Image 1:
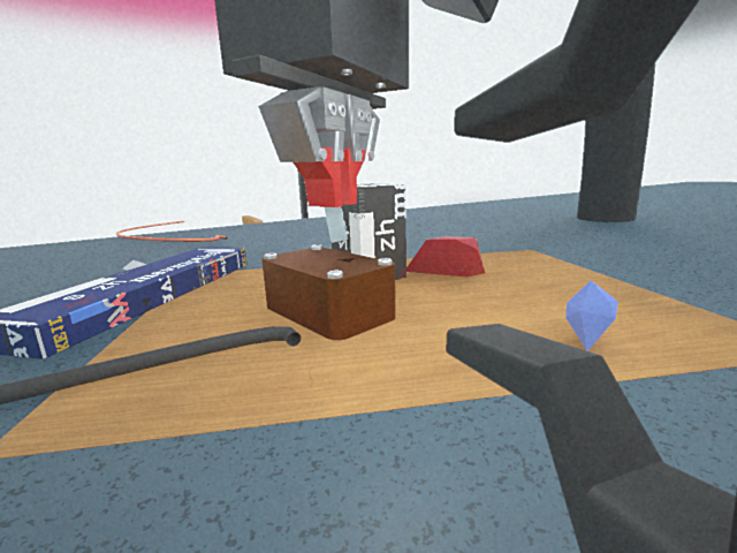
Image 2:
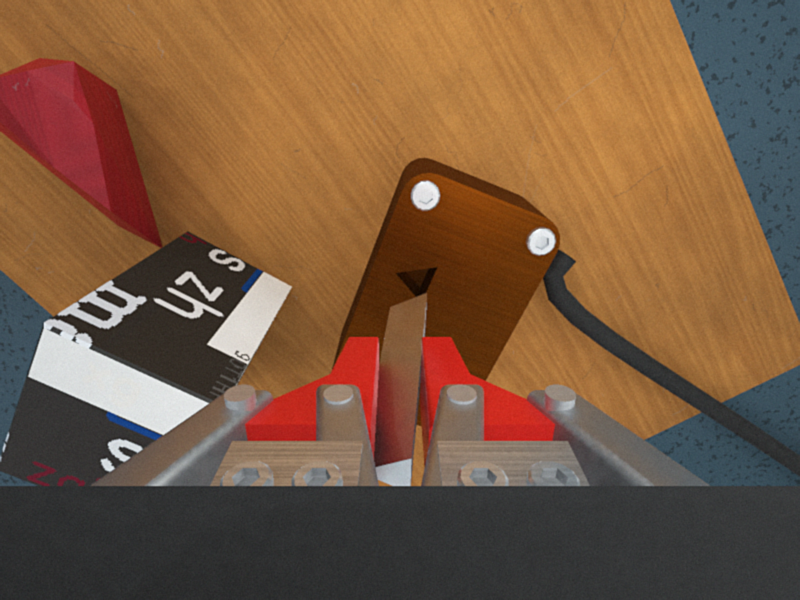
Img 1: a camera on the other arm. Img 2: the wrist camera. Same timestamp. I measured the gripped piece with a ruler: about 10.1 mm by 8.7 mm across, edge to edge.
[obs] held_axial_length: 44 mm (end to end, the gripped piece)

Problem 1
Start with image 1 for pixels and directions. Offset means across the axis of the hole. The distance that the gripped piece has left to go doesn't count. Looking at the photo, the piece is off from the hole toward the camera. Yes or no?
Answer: No
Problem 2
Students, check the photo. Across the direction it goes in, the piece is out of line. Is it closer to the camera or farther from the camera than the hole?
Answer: Farther
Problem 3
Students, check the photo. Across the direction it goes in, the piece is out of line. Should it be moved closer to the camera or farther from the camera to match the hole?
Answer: Closer
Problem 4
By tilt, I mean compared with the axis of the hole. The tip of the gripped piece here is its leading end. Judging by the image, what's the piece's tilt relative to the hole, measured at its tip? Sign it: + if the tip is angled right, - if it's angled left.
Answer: 8°
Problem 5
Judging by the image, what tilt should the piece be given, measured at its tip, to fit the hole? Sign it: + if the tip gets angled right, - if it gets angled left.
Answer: -8°
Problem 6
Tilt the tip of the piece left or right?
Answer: Left
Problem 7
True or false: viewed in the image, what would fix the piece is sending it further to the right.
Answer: True
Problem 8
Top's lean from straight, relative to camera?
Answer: 12° away from the camera.
